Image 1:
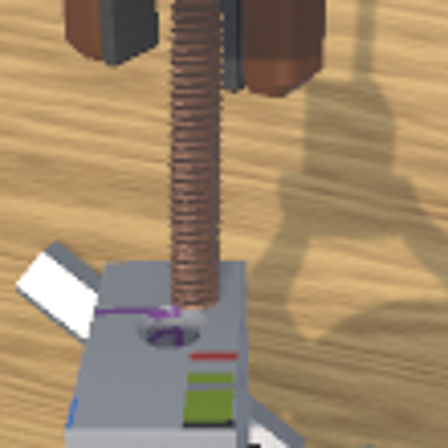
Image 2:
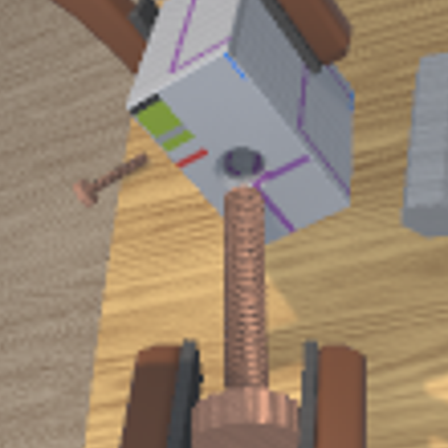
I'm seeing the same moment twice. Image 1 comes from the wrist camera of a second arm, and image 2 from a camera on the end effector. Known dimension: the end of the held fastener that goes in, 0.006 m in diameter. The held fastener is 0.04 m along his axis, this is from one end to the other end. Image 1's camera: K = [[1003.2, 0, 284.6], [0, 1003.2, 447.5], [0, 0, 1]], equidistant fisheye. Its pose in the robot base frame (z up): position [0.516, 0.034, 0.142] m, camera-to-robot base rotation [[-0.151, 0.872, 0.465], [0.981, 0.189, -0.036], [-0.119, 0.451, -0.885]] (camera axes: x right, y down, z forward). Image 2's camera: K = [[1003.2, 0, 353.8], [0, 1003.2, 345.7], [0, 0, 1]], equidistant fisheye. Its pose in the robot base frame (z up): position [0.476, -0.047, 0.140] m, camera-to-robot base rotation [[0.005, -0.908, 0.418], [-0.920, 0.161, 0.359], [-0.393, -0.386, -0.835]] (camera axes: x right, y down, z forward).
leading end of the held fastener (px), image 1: [195, 301]
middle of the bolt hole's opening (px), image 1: [172, 326]
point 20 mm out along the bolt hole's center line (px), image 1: [159, 170]
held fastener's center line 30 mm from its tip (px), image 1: [196, 42]
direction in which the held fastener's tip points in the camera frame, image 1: [-0.04, 0.86, 0.51]
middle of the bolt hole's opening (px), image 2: [242, 170]
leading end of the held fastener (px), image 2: [243, 197]
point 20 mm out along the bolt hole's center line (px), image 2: [227, 264]
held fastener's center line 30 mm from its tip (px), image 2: [246, 378]
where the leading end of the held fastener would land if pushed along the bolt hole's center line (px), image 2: [244, 194]
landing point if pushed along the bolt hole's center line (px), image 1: [195, 306]
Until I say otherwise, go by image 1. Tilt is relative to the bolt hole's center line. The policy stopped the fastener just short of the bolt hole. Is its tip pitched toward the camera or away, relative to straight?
Its tip is pitched toward the camera.
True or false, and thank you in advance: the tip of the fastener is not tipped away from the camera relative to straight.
True
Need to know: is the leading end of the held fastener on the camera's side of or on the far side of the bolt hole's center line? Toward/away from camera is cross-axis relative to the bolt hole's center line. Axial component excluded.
far side
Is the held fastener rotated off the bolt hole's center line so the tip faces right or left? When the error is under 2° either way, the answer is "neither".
left
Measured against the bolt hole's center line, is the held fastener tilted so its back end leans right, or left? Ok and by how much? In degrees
right, 4°
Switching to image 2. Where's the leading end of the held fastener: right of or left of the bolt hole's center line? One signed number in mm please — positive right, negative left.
0.8
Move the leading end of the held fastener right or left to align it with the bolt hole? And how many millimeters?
left, 0.8 mm
